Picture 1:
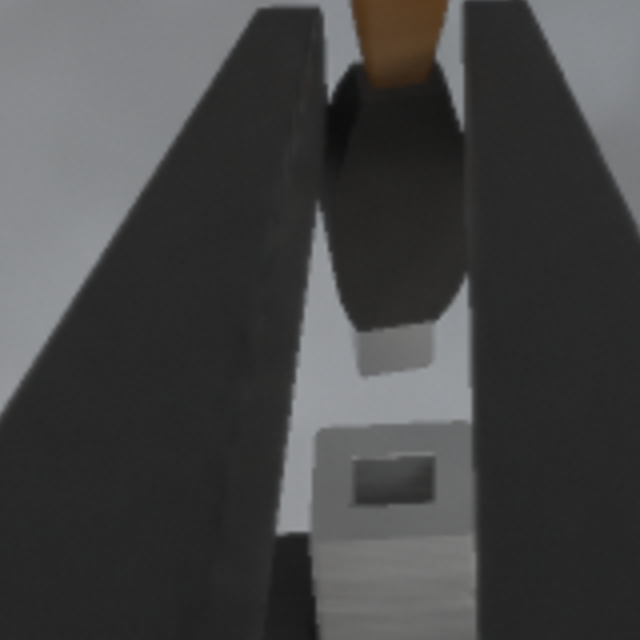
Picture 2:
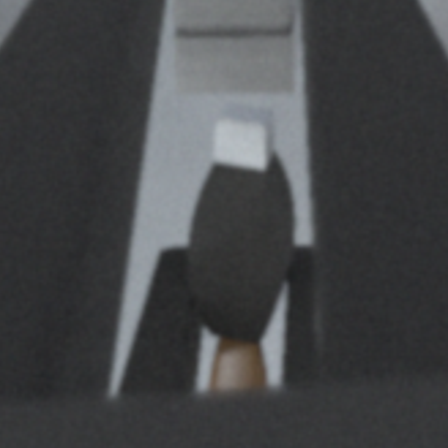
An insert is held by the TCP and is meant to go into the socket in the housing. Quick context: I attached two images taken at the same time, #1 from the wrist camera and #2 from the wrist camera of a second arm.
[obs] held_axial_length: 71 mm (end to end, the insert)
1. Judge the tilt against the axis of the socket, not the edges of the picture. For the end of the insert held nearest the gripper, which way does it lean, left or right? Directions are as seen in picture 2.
left

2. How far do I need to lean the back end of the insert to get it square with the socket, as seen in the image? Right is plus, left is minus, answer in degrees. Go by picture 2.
3°

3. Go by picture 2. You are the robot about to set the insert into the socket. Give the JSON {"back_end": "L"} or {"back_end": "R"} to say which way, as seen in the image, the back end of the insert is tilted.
{"back_end": "L"}

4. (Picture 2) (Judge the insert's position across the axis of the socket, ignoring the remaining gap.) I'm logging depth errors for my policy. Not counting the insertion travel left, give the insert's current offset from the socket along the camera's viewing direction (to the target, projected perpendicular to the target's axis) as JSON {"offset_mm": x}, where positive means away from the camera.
{"offset_mm": 4.6}
